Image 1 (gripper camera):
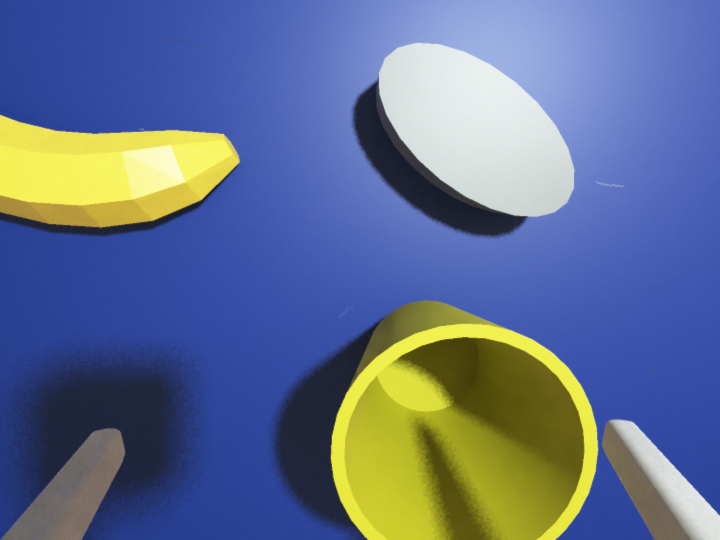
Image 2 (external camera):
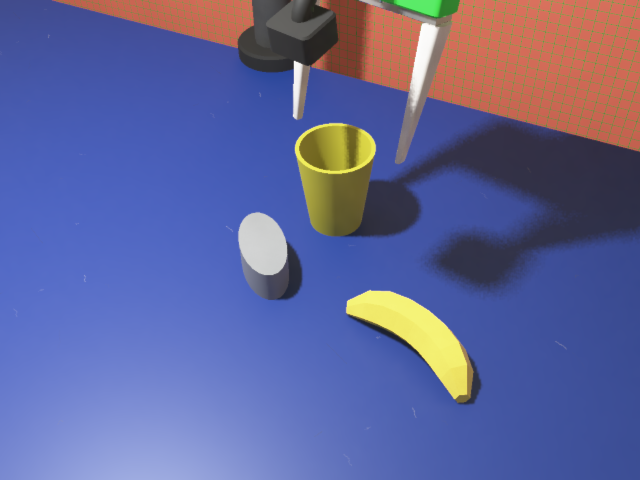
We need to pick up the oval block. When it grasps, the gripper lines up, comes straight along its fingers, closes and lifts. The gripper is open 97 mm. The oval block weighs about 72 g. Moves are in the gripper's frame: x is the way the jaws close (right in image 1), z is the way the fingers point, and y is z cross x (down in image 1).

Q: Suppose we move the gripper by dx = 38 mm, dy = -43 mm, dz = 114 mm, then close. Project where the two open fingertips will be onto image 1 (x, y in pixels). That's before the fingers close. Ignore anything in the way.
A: [327, 130] and [597, 125]

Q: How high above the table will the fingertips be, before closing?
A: 21 mm

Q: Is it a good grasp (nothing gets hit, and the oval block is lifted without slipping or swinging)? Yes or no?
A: Yes
